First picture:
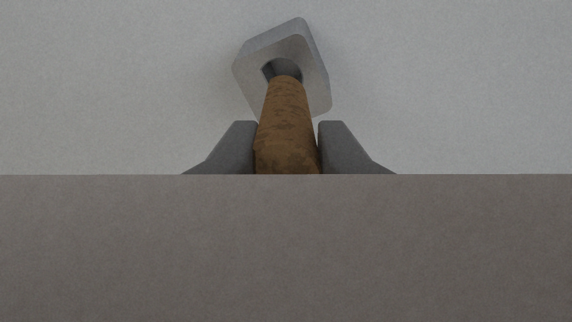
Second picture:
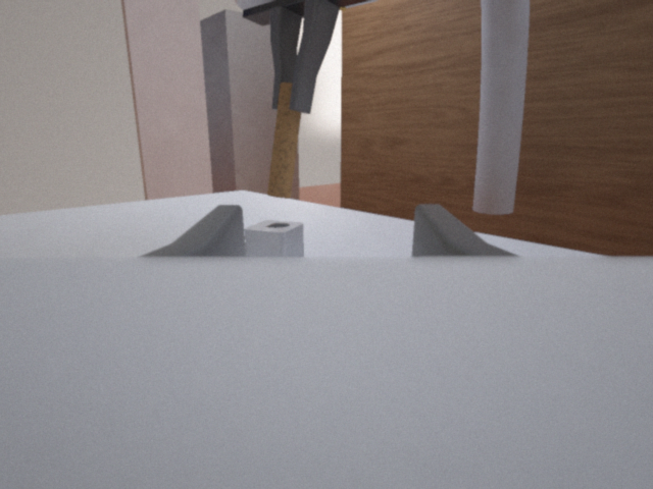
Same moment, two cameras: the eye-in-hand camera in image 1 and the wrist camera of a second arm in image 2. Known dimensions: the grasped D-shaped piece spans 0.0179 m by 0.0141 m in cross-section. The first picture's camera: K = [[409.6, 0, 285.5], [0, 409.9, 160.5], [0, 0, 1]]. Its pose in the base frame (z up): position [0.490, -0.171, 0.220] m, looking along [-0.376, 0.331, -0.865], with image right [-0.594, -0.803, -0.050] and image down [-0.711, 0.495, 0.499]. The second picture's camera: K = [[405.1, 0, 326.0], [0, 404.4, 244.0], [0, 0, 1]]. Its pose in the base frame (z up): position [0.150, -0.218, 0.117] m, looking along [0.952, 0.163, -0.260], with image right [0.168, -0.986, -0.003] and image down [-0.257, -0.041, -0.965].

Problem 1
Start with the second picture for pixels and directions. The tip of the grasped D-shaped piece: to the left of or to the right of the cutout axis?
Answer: right
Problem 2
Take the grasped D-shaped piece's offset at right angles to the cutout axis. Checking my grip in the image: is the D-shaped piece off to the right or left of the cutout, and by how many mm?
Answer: Right, 2.0 mm
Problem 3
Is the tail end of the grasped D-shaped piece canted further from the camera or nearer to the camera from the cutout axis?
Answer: further
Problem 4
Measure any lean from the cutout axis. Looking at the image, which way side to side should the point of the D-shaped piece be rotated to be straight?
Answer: Right
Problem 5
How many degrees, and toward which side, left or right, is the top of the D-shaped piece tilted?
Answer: 9 degrees, right
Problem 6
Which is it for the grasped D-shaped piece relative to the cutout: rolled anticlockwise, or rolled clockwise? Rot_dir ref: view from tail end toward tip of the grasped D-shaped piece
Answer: clockwise
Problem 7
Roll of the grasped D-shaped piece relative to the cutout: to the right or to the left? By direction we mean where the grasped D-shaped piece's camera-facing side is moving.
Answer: left
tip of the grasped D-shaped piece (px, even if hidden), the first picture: (283, 98)
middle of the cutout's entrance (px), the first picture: (280, 80)
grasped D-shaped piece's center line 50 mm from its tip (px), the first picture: (281, 136)
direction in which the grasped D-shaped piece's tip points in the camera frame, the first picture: [0.00, -0.35, 0.94]
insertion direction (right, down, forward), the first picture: [0.05, -0.50, 0.87]
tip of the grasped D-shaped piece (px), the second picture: (278, 196)
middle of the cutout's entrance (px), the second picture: (277, 225)
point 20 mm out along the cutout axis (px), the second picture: (276, 199)
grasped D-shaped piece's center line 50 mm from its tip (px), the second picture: (287, 130)
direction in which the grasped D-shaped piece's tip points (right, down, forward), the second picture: [-0.15, 0.97, 0.18]
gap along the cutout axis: 22.5 mm
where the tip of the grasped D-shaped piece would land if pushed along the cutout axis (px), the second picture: (279, 225)
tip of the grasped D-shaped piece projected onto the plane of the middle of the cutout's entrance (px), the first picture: (286, 79)
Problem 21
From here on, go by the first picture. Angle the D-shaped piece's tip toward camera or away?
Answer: toward
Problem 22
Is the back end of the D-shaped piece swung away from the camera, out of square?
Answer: No
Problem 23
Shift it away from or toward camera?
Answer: Away
